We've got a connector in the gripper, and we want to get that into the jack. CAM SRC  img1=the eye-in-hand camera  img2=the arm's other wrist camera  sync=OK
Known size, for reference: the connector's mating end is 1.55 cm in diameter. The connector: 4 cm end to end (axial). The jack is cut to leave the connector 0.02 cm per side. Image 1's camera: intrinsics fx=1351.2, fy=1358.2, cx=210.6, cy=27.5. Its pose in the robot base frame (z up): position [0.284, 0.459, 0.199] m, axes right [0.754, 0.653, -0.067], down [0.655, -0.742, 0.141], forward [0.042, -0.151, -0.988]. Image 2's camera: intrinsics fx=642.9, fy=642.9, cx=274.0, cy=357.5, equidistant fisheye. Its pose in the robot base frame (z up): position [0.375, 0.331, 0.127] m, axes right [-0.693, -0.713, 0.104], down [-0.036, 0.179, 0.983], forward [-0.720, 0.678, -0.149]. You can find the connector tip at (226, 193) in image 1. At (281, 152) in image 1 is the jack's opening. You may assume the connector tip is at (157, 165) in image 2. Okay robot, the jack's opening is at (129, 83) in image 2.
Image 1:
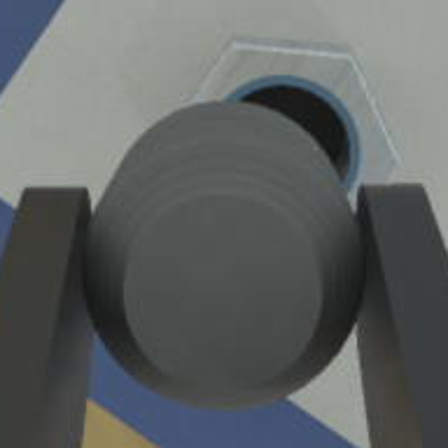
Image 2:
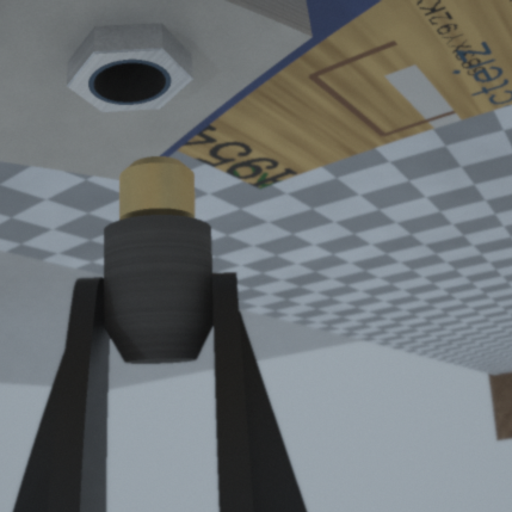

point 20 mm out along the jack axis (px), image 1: (278, 198)
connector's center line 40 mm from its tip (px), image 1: (222, 292)
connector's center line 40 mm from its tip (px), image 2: (160, 359)
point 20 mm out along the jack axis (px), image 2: (131, 162)
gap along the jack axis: 21.0 mm
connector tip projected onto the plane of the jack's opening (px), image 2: (153, 82)
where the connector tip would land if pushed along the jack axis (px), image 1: (236, 146)
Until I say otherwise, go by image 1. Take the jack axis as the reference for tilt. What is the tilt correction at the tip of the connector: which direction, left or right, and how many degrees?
Right, 3°
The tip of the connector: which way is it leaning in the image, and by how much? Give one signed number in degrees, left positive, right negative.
3°
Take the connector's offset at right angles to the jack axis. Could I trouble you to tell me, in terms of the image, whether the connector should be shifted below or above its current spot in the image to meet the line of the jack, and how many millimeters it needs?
Below, 0.7 mm
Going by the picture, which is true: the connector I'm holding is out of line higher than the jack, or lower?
higher
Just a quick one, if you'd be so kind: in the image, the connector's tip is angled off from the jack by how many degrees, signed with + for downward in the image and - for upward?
+5°
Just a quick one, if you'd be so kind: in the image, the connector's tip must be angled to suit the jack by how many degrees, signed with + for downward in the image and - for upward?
-5°
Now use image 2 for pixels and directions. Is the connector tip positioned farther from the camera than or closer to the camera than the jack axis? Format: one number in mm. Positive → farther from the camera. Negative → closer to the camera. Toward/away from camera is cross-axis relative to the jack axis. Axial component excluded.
+0.2
